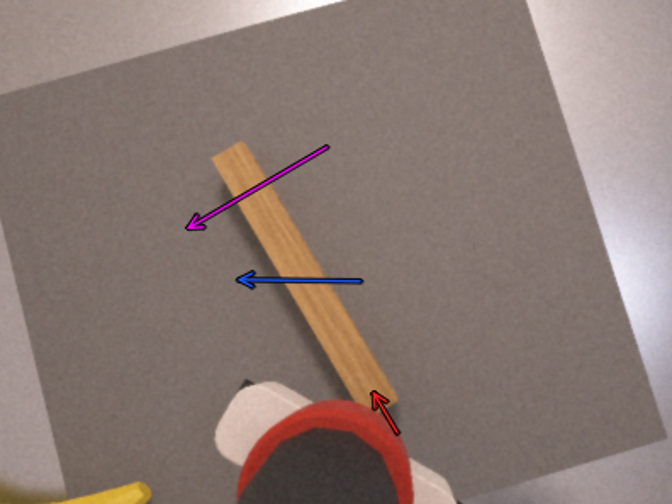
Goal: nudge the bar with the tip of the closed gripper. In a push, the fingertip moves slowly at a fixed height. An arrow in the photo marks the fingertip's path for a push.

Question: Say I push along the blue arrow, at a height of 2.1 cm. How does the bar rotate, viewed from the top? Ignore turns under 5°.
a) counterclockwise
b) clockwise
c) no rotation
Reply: b
